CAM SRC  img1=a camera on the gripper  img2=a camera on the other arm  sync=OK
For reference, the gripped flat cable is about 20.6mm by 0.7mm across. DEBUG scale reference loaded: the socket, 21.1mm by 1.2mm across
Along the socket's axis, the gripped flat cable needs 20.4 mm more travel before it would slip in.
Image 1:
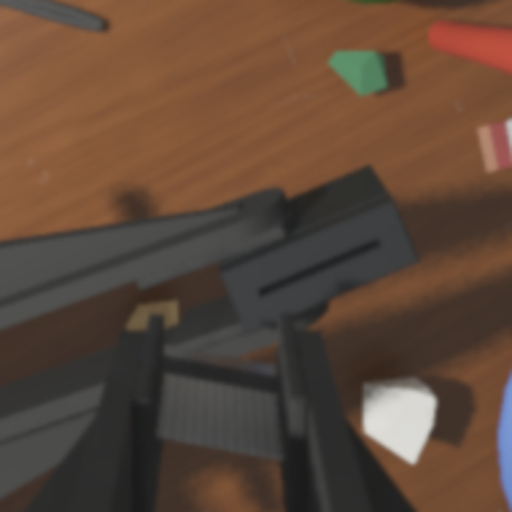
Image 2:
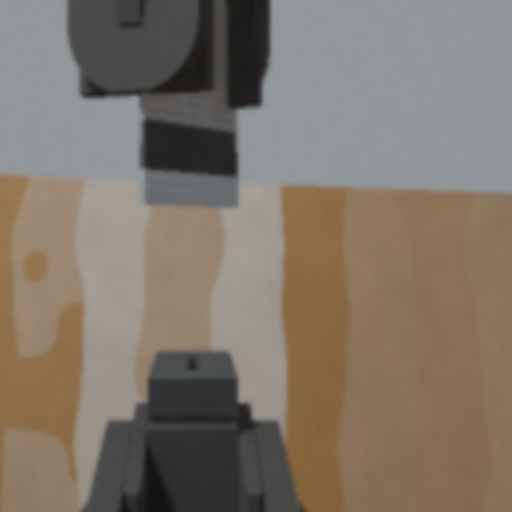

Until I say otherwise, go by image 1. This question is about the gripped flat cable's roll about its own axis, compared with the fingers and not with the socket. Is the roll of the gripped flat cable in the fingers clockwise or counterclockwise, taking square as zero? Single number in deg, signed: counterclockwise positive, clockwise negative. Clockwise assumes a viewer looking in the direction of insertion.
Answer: -11
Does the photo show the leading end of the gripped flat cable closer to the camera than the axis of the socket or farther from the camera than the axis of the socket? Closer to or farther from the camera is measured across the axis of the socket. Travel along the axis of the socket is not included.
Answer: farther
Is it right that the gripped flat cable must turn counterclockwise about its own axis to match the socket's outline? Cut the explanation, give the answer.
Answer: yes
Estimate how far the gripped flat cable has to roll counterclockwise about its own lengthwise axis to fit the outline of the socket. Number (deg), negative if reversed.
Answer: +34
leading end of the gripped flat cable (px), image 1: [219, 357]
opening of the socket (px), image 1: [320, 268]
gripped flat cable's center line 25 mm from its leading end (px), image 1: [219, 434]
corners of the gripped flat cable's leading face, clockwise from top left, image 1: [151, 342], [288, 367], [287, 372], [150, 346]
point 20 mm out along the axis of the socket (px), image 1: [332, 309]
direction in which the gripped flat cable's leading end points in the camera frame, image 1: [-0.02, -0.03, 1.00]
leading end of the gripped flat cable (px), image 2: [191, 206]
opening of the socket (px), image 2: [193, 361]
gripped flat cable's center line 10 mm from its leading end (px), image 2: [191, 126]
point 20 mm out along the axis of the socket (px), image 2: [193, 213]
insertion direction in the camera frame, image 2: [0.00, 0.98, -0.19]
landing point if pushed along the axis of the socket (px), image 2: [191, 377]
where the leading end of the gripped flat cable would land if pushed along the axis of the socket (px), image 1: [219, 310]
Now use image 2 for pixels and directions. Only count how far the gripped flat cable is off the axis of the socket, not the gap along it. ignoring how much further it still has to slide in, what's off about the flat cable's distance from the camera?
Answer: it's too close
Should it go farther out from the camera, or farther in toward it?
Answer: Farther out from the camera, 17.8 mm.
